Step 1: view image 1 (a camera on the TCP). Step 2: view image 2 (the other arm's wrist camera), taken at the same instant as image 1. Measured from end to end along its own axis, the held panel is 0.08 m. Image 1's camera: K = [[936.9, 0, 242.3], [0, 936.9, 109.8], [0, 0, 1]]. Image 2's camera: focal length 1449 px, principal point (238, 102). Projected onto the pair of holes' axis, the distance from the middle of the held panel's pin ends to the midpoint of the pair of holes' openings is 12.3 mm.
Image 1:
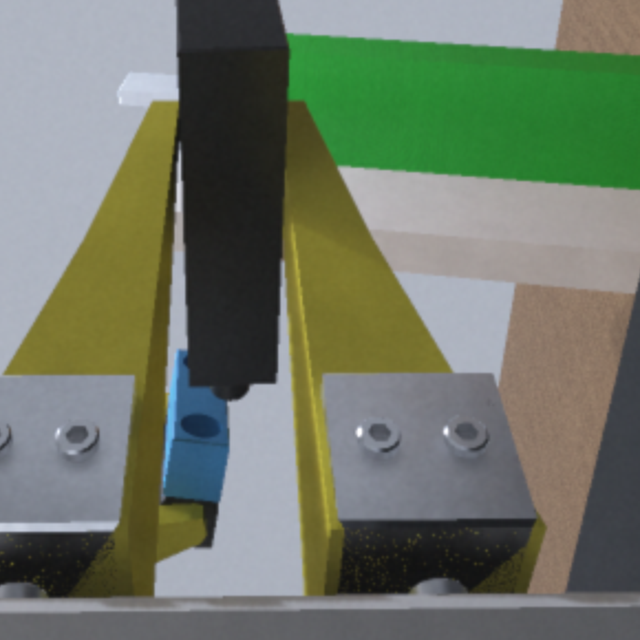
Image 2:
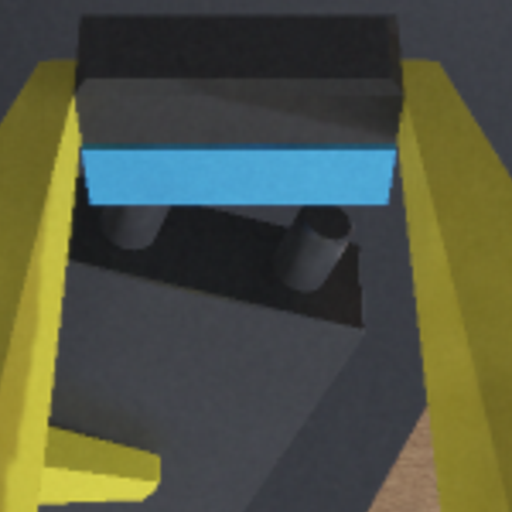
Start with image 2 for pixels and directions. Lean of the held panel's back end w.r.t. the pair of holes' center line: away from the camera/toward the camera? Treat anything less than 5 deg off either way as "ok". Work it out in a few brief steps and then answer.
Leading end at (240, 198)
50 mm back along its center line: (133, 403)
If it were straight, that would be at (240, 365)
The difference has a component of 47.4 px toward the camera
At about 5.95 px/mm, that's 47.4 / 5.95 = 8.0 mm
Its back end leans asin(8.0 / 50) = 9° that way, so its leading end points away from the camera
=> Toward

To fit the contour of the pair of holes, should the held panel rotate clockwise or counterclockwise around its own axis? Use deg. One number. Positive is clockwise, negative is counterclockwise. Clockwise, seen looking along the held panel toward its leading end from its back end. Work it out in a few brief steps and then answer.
Across its leading end, its midline runs from (123, 168) to (354, 226)
Matched to the pair of holes, that would run from (122, 173) to (354, 221)
So it's rolled about 3° counterclockwise
=> 3

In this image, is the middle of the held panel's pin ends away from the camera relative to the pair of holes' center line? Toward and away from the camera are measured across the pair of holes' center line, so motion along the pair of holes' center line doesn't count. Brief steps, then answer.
Image 2: leading end at (240, 198), pair of holes at (238, 168)
Image 1: leading end at (226, 340), pair of holes at (201, 392)
Let g be the gap along the axis, d the offset away from image 2's camera, and s the offset to the right in image 2
s ≈ 0.2 mm
In image 2 it looks 3.9 mm out along the axis: 0.55 g - 0.84 d = 3.9
In image 1 it looks 10.9 mm out along the axis: 0.87 g + 0.04 d + 0.49 s = 10.9
Solving: g = 12.3 mm, d = 3.4 mm
=> Yes

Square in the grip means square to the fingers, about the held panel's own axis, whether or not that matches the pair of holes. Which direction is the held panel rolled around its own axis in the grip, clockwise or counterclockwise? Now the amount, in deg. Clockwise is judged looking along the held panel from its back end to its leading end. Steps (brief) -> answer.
Across its leading end, its midline runs from (123, 168) to (354, 226)
Square in the fingers, that would run from (122, 173) to (354, 221)
So it's rolled about 3° counterclockwise
=> 3 deg counterclockwise

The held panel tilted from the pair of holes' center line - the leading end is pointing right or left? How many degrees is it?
19 deg right
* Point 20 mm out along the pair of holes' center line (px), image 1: (216, 303)
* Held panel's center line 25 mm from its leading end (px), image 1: (226, 246)
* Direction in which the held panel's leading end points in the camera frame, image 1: [-0.01, 0.84, 0.54]
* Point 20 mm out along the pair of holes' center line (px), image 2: (238, 250)
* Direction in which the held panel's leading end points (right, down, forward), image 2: [0.33, -0.67, -0.66]
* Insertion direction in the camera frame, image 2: [0.00, -0.58, -0.81]
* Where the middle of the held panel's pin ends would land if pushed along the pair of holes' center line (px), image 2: (240, 145)
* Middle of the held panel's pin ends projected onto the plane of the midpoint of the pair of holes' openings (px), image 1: (217, 393)

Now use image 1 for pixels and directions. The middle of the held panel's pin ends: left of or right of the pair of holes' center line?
Right

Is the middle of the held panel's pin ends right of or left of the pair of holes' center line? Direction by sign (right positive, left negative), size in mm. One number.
3.3

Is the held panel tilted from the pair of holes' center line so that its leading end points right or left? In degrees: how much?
7 deg right
